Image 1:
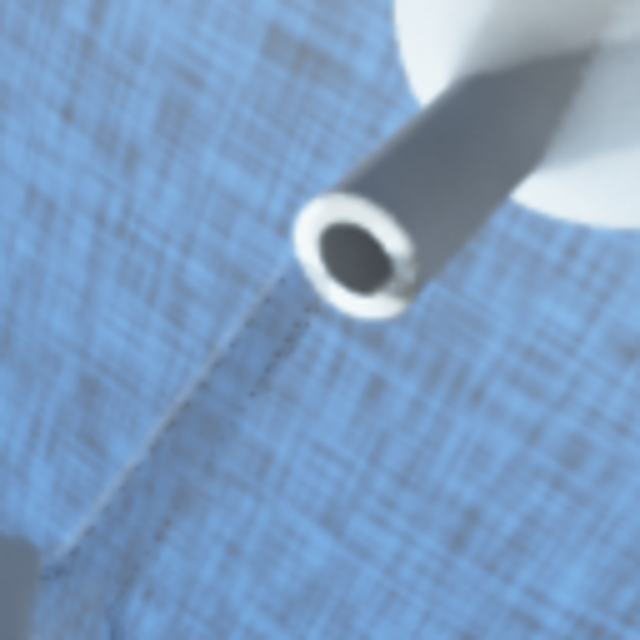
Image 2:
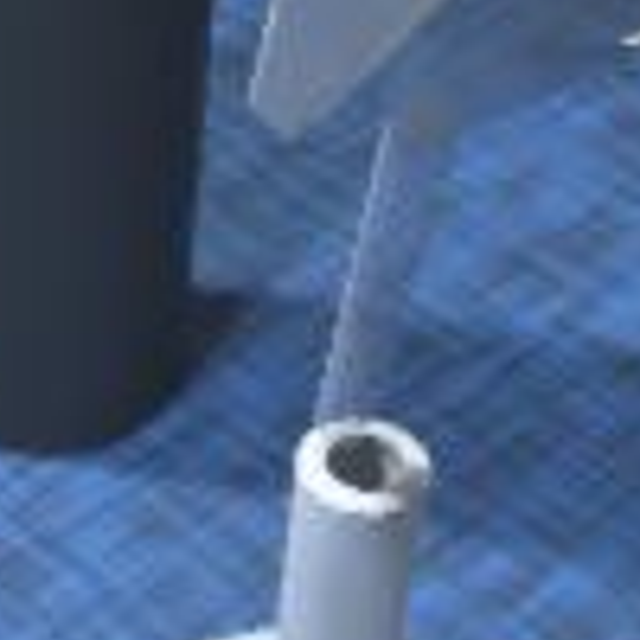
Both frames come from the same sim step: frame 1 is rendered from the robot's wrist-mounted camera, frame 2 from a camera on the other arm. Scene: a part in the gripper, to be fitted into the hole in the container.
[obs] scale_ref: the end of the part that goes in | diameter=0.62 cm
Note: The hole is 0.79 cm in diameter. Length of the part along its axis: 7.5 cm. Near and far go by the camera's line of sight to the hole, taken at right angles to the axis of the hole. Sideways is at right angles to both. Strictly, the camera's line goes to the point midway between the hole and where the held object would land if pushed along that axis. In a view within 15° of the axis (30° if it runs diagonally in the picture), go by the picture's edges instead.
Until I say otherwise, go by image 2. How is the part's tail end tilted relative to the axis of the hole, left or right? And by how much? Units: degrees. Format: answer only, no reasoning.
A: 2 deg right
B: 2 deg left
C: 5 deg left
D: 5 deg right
D
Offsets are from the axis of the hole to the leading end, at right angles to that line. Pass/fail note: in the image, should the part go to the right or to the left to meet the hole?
To the right
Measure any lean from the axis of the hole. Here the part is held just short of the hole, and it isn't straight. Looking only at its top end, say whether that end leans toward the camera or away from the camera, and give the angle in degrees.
Toward the camera, 6°
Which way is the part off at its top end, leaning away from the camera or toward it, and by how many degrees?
Toward the camera, 6°
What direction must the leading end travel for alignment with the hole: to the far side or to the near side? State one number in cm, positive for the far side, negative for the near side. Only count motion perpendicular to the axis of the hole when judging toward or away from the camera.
0.00
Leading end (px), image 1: [304, 281]
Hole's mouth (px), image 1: [354, 259]
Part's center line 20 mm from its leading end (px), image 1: [202, 424]
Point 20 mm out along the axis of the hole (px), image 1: [233, 375]
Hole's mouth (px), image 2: [364, 462]
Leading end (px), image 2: [340, 425]
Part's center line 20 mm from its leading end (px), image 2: [380, 283]
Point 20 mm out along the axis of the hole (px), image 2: [388, 305]
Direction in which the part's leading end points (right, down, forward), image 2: [-0.06, 0.66, 0.75]
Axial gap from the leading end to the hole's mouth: 0.44 cm
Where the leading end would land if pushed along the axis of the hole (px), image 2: [336, 458]
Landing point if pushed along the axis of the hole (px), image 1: [329, 258]
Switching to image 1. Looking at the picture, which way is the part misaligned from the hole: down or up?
Up
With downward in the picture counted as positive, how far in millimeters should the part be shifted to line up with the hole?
+1.6 mm
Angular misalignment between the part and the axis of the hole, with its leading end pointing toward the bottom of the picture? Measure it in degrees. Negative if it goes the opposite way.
-8
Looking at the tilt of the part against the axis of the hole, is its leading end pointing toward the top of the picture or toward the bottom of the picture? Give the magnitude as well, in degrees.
8 deg up
